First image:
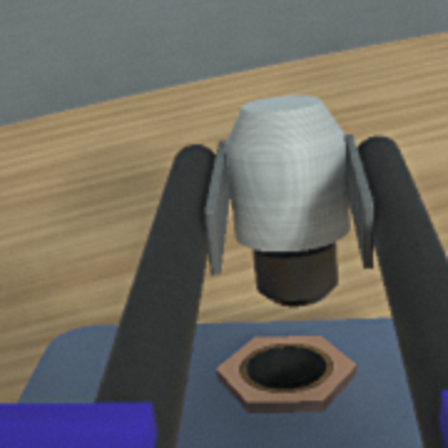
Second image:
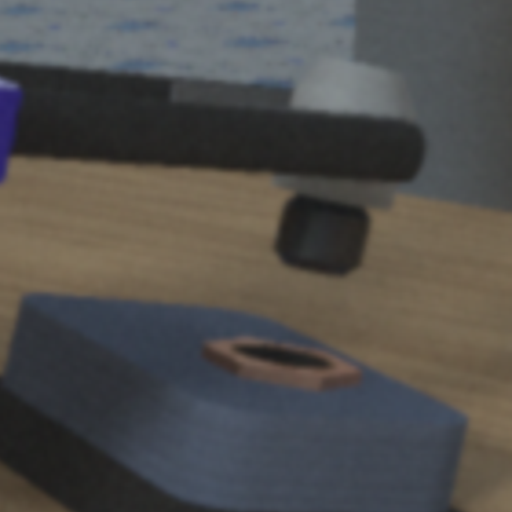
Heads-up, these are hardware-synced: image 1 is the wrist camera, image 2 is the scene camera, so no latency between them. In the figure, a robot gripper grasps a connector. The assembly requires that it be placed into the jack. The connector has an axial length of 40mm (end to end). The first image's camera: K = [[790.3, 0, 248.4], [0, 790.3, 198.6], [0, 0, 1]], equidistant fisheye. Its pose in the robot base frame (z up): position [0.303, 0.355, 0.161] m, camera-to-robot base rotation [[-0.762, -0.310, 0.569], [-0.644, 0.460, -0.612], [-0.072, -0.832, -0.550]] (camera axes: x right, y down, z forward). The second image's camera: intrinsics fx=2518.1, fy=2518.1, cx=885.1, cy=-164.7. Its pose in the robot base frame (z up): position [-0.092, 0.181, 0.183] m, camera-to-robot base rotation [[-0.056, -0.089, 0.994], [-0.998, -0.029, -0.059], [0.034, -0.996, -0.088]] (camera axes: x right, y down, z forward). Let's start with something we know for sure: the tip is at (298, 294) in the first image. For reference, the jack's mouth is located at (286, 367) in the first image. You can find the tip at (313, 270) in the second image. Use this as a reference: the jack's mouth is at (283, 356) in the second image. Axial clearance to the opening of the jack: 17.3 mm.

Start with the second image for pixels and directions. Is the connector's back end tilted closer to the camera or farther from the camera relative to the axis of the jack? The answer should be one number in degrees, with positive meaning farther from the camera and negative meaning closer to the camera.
3

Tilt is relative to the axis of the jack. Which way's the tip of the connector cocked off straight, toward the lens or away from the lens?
Toward

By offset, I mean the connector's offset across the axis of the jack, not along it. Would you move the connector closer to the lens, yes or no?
No

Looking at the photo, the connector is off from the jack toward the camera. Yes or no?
Yes

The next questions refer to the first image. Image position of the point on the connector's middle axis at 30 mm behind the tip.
(285, 152)

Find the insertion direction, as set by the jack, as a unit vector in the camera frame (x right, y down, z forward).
[0.06, 0.94, 0.34]

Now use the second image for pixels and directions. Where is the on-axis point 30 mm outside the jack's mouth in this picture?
(319, 200)

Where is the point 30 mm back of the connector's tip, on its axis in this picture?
(351, 114)

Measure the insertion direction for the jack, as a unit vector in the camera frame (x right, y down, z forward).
[-0.21, 0.98, -0.07]

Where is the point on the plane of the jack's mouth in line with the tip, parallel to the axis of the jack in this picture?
(293, 361)

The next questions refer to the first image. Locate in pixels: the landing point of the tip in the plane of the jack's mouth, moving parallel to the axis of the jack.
(301, 365)

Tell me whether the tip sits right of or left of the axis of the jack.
Right

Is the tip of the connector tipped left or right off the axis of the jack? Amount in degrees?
Right, 2 deg

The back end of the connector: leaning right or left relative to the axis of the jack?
Left
